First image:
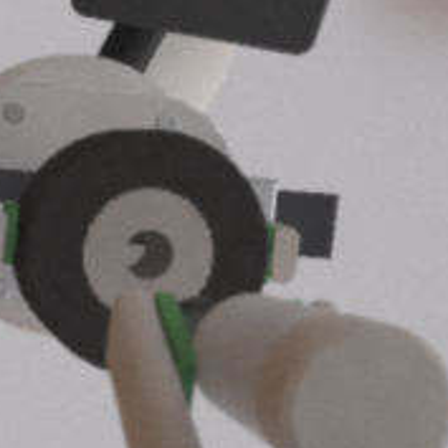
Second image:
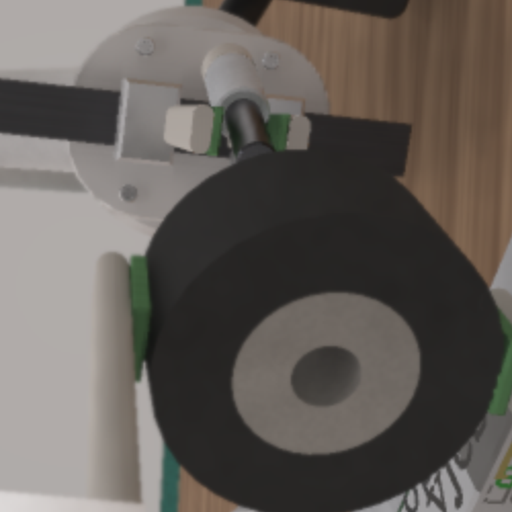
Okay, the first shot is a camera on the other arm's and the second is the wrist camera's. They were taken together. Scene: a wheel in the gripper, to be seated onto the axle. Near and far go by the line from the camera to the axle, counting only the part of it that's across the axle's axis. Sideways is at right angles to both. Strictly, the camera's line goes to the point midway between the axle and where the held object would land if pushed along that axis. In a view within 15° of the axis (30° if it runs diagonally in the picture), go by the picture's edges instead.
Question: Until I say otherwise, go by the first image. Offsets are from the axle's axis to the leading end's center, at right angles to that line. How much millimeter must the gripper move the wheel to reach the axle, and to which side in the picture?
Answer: 5.1 mm to the left
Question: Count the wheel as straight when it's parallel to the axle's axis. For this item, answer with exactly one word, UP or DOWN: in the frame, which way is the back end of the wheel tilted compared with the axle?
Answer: UP
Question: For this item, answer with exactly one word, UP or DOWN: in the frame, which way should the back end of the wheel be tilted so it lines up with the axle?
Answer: DOWN
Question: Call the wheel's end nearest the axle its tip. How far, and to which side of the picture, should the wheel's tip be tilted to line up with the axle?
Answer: 3° to the left
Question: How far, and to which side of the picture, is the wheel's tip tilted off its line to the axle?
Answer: 3° to the right
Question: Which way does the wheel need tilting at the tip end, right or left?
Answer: Left
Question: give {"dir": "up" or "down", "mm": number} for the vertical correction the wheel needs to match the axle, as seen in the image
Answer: {"dir": "down", "mm": 6.0}
